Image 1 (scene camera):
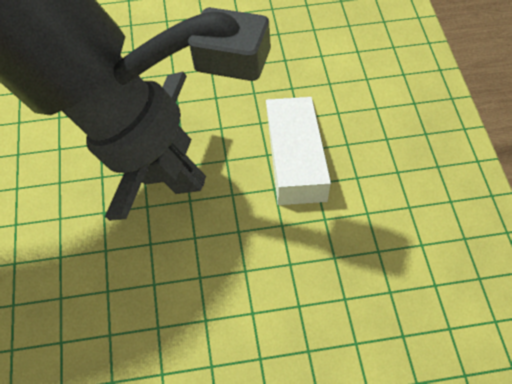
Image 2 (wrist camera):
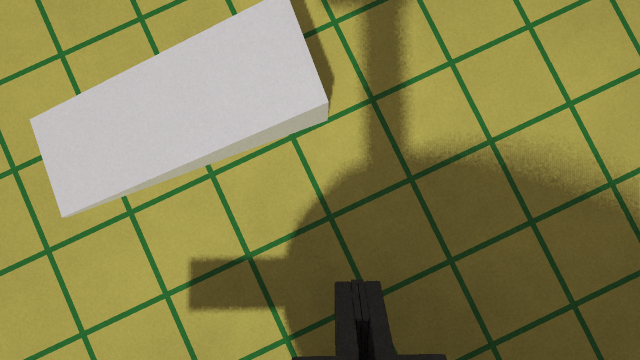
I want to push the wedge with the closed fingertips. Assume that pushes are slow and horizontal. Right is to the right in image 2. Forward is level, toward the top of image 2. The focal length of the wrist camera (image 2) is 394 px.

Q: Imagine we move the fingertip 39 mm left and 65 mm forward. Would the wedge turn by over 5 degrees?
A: Yes.

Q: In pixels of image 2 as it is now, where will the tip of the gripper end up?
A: (236, 104)

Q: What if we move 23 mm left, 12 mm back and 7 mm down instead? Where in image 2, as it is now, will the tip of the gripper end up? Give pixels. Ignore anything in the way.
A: (285, 340)
